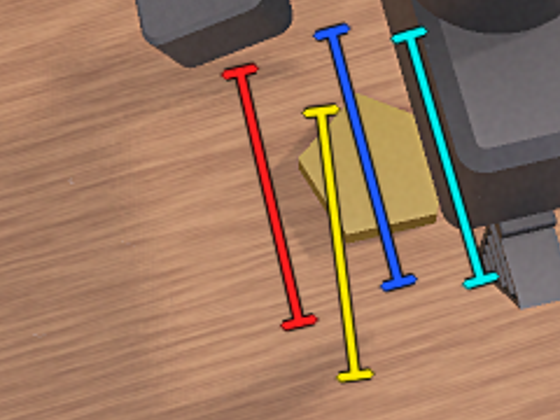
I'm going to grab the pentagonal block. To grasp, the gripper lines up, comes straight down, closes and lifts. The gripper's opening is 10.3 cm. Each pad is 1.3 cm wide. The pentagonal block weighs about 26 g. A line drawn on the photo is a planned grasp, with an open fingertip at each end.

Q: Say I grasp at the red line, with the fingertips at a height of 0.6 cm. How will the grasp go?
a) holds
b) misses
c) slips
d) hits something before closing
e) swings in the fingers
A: b
